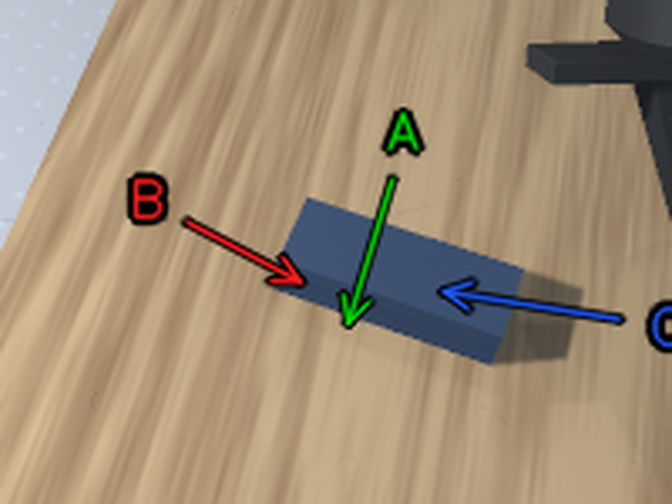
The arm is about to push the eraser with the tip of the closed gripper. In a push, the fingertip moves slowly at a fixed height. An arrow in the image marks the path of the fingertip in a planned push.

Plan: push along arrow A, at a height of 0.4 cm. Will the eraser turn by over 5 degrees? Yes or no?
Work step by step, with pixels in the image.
The push goes from [392, 178] to [348, 323].
In the image, it goes mostly down.
The center of mass is at [396, 279]. Projected to the push's height, it's at [394, 283].
The push's line passes left of the center of mass.
Pushing down, left of the center of mass, turns it counterclockwise.
Answer: Yes
